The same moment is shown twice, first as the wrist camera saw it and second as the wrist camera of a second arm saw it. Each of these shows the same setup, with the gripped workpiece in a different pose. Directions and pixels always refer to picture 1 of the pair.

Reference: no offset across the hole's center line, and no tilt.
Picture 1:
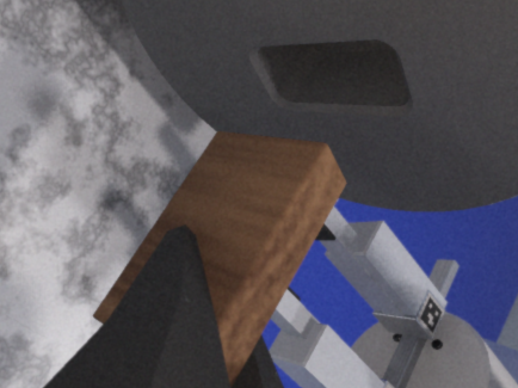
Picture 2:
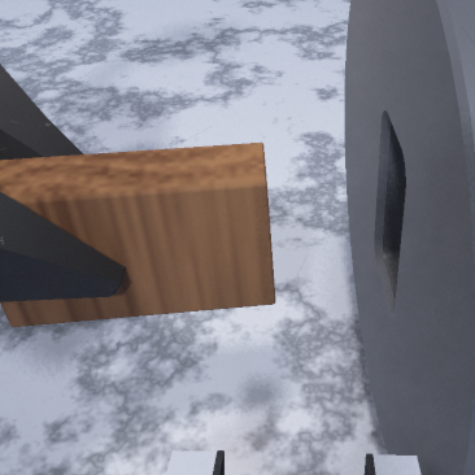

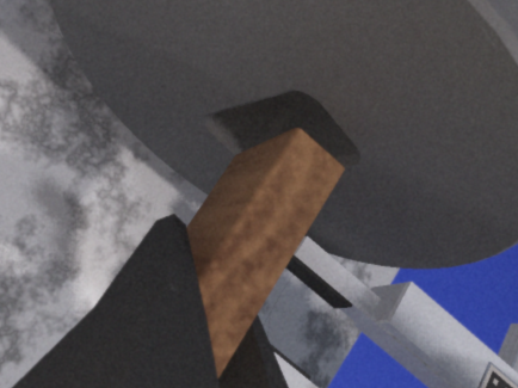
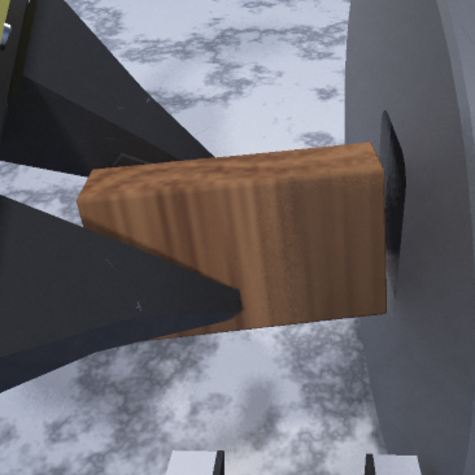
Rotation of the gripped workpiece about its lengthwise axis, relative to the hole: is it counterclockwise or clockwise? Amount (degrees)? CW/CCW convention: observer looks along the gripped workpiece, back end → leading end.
Counterclockwise, 12°
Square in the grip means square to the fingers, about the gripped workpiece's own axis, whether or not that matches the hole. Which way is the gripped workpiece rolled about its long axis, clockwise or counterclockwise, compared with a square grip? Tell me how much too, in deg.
Counterclockwise, 29°
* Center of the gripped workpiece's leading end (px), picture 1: (284, 160)
